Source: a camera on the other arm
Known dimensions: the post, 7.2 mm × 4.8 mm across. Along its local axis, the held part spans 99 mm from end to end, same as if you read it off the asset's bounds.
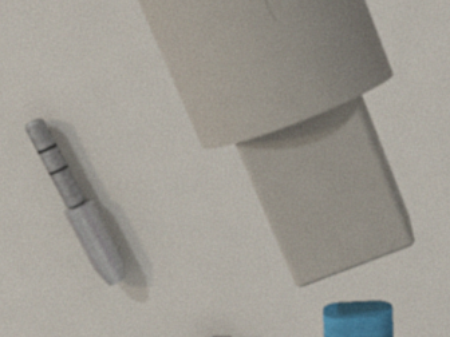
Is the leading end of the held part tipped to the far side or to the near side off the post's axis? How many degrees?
0 degrees
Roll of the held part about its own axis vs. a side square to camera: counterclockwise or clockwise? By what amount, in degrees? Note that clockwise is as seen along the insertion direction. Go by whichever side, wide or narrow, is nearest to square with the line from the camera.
6 degrees clockwise
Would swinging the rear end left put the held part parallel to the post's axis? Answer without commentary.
no
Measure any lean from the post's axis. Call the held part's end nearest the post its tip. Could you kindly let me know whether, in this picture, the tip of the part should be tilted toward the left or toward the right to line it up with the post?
The tip should be tilted toward the left.
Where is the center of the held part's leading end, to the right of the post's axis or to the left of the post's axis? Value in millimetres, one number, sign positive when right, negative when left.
0.0
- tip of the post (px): (357, 309)
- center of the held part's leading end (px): (355, 251)
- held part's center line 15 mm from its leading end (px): (299, 115)
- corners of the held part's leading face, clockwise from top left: (300, 257), (410, 216), (416, 245), (296, 290)
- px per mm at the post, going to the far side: 3.5
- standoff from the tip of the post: 6.1 mm
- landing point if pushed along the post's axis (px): (357, 308)
